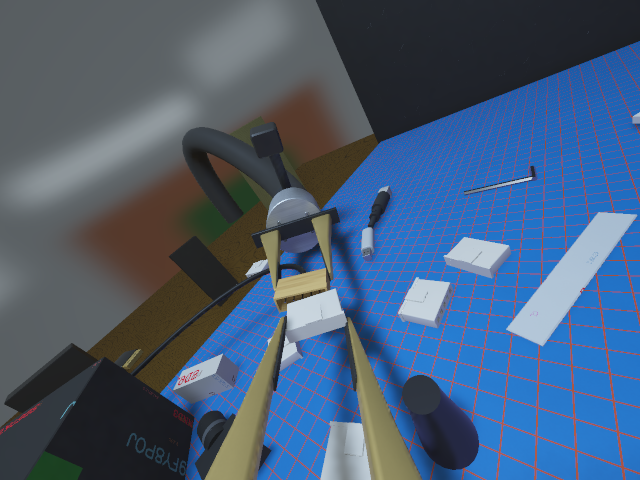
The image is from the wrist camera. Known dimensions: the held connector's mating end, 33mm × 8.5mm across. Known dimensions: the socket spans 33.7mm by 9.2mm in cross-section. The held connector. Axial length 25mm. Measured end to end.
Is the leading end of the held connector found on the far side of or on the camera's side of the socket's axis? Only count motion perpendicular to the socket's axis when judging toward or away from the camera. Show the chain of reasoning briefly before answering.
Leading end at [313, 301], socket at [302, 300]
Gap along the axis ≈ 3.4 mm
Pushed straight in, it lands at [313, 297]
Its miss has a component of 2.9 px towards the camera
Scale that way ≈ 1.25 px/mm
Offset = 2.9 / 1.25 = 2.3 mm
Final answer: Camera's side
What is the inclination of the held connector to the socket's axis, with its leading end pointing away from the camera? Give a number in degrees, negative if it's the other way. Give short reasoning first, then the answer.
Leading end at [313, 301]
20 mm back along its center line: [315, 322]
If it were straight, that would be at [312, 323]
The difference has a component of 0.9 px towards the camera
At about 1.37 px/mm, that's 0.9 / 1.37 = 0.7 mm
Its rear end leans asin(0.7 / 20) = 2° that way, so its leading end points away from the camera
Final answer: 2
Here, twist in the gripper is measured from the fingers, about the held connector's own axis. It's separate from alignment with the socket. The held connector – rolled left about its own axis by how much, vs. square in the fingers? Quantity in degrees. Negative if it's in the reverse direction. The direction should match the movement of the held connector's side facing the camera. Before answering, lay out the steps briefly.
Across its leading end, its midline runs from [289, 309] to [337, 293]
Square in the fingers, that would run from [287, 302] to [338, 300]
So it's rolled about 19° left
Final answer: 19
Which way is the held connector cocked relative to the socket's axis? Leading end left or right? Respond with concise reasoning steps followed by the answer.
Leading end at [313, 301]
20 mm back along its center line: [315, 322]
If it were straight, that would be at [312, 323]
The difference has a component of 3.4 px right
At about 1.75 px/mm, that's 3.4 / 1.75 = 1.9 mm
Its rear end leans asin(1.9 / 20) = 5° that way, so its leading end points left
Final answer: Left
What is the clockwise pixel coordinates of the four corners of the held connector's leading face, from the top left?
[286, 304], [335, 288], [339, 298], [291, 314]
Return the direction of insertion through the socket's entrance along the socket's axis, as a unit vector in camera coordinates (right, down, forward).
[0.01, -0.41, 0.91]
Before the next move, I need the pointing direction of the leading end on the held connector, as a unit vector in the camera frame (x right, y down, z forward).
[-0.10, -0.39, 0.92]
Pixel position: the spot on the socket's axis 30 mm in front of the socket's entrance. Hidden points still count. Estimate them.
[298, 334]
